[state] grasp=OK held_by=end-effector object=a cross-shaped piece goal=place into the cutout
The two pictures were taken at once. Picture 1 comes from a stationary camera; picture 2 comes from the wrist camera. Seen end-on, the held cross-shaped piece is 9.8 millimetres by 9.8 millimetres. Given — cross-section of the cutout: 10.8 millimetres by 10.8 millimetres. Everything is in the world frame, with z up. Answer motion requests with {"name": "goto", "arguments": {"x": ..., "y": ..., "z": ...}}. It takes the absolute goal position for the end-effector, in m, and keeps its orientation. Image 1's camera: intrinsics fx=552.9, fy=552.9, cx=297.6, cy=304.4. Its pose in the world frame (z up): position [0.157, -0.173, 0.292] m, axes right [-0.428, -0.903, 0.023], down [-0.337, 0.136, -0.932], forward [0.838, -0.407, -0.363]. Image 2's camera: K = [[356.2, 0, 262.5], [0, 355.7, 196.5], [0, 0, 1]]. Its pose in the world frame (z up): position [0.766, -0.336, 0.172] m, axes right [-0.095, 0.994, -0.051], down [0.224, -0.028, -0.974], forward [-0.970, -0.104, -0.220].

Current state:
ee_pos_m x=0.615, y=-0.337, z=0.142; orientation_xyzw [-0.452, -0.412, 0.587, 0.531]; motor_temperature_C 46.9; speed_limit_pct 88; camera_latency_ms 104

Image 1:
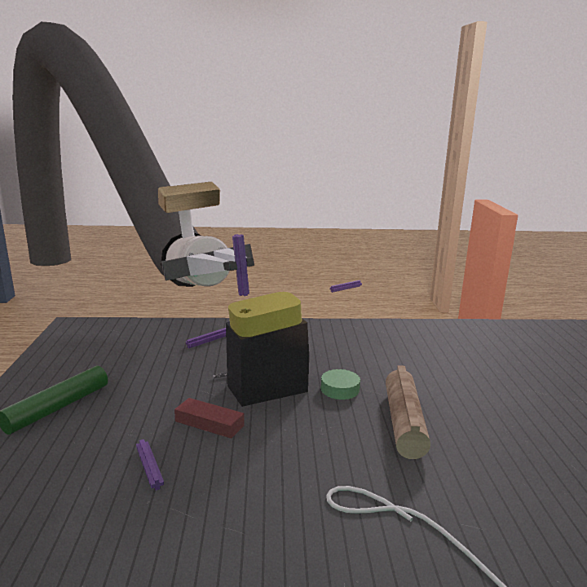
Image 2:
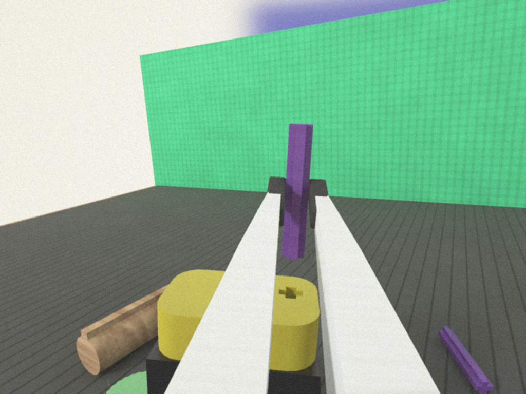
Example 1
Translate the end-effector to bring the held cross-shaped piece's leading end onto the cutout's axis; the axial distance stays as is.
{"name": "goto", "arguments": {"x": 0.616, "y": -0.337, "z": 0.142}}
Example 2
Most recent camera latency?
104 ms
